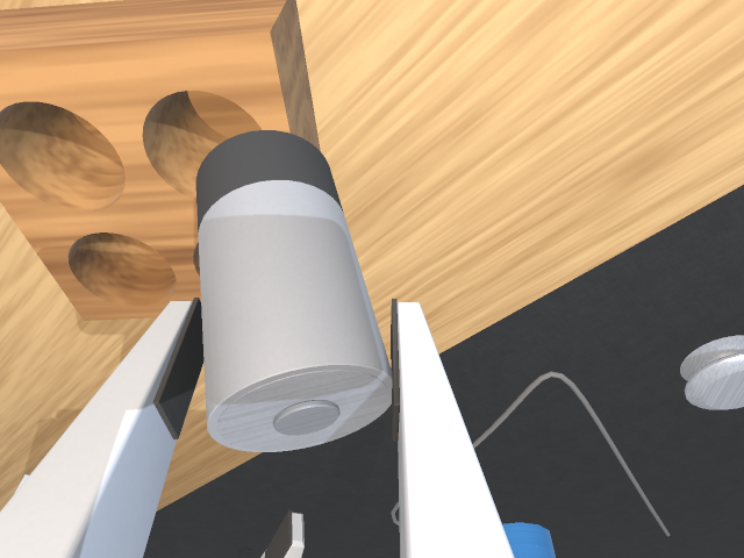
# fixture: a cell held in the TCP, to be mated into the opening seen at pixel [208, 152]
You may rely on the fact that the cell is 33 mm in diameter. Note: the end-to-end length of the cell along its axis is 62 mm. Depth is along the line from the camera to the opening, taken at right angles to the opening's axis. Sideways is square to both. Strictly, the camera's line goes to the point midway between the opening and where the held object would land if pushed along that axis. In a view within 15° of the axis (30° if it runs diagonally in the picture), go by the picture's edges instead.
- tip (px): (266,186)
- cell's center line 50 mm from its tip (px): (296,360)
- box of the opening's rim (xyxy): [142, 90, 271, 204]
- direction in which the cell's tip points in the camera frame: [-0.25, -0.76, 0.60]
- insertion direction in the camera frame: [0.01, -0.68, 0.73]
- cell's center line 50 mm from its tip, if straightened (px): (216,342)
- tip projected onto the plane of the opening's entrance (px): (278,147)
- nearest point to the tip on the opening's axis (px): (187,191)
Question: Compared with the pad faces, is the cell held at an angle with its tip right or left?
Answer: left
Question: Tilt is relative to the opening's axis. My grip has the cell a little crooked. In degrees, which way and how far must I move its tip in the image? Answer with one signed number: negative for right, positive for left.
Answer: -17°
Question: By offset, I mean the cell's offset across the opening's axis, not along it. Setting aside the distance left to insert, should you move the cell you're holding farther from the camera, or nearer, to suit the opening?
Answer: Farther
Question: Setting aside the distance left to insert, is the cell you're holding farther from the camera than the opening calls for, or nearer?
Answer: Nearer
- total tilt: 17 degrees
